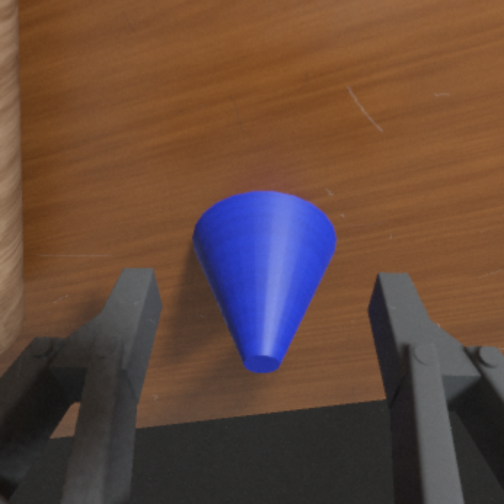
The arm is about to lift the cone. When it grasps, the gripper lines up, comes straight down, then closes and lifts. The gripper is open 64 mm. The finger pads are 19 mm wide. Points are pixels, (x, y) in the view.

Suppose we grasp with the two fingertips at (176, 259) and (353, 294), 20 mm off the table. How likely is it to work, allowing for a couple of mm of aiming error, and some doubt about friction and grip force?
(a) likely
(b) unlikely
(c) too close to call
c
